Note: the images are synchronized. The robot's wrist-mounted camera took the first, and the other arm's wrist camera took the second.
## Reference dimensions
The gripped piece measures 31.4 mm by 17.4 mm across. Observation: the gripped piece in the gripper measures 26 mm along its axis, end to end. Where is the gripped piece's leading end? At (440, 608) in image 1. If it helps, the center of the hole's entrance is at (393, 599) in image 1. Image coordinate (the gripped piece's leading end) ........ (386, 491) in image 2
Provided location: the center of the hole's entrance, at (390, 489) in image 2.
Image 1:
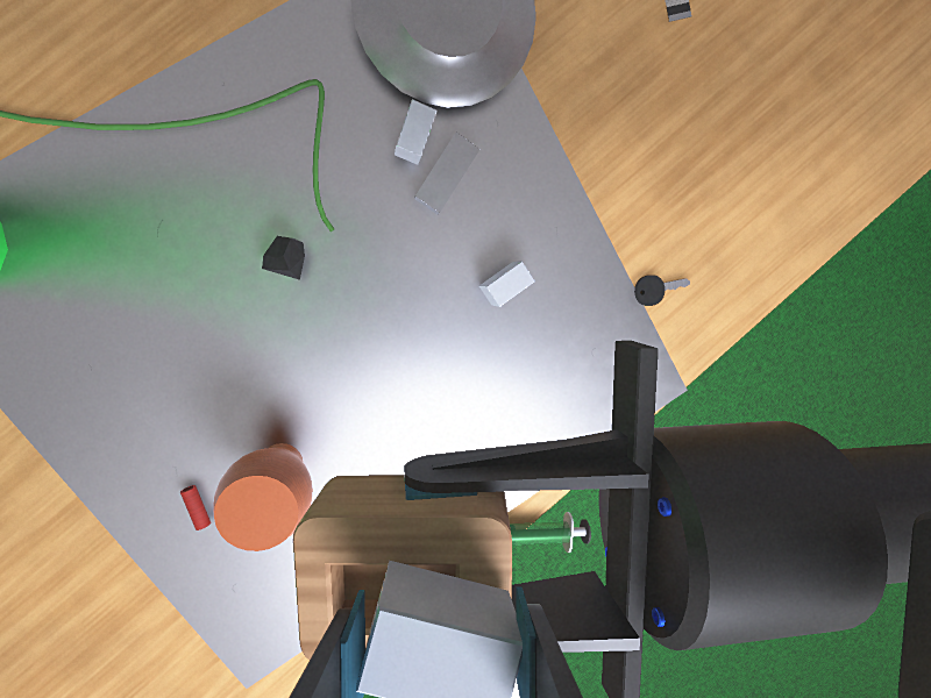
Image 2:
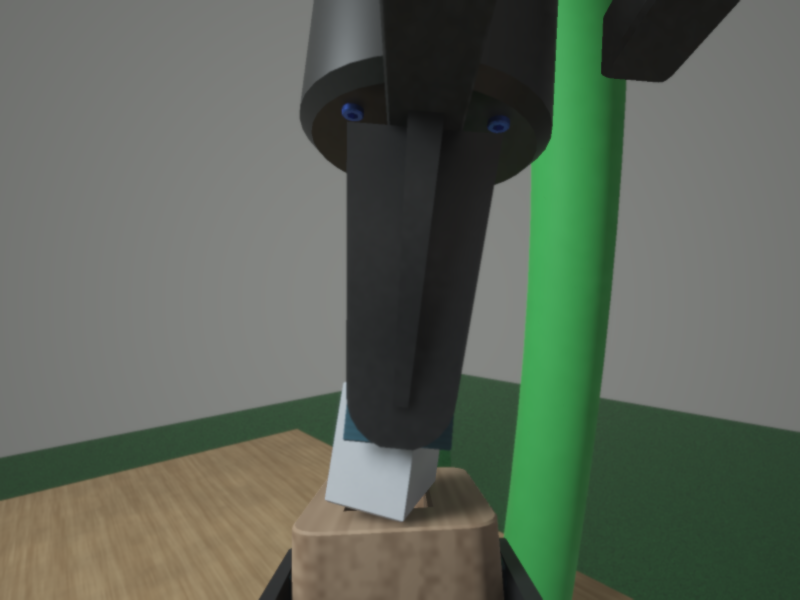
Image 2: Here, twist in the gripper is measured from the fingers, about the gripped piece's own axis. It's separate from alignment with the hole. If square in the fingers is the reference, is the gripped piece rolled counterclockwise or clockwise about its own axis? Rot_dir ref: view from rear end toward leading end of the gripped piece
Clockwise
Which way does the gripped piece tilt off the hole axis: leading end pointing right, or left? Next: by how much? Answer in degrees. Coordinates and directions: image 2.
Left, 11.1°
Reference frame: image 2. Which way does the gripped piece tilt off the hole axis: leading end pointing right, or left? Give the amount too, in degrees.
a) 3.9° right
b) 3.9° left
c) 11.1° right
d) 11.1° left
d
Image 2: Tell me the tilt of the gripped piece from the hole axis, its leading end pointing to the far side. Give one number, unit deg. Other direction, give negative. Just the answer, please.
+4.8
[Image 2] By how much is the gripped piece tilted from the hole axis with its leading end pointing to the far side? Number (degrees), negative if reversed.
+4.8
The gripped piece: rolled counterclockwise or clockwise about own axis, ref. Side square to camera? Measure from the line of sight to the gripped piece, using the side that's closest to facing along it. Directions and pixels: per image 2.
Clockwise
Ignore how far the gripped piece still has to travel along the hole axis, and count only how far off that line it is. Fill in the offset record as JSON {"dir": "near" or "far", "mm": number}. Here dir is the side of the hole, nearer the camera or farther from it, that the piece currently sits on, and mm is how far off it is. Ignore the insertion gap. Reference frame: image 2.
{"dir": "near", "mm": 12.3}
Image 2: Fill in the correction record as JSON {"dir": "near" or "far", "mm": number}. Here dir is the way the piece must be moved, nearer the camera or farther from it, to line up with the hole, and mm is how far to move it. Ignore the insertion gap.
{"dir": "far", "mm": 12.3}
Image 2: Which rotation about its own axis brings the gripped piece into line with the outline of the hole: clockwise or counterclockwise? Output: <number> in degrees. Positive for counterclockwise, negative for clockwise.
+16.1
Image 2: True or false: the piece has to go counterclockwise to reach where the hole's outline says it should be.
True.
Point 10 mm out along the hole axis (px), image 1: (386, 626)
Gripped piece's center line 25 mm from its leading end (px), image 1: (441, 666)
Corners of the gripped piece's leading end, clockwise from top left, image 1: (391, 562), (505, 591), (488, 654), (373, 625)
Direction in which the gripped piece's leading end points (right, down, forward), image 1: [-0.06, 0.04, 1.00]
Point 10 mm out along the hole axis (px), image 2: (388, 450)
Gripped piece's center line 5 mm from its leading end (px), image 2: (389, 470)
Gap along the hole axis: 2.6 mm
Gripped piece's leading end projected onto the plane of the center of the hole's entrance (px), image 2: (386, 503)
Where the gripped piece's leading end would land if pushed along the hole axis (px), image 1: (440, 601)
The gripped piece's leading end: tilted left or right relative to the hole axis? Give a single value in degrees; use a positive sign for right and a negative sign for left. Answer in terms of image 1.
-2.2
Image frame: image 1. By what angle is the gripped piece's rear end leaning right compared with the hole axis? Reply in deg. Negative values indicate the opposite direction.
+2.2
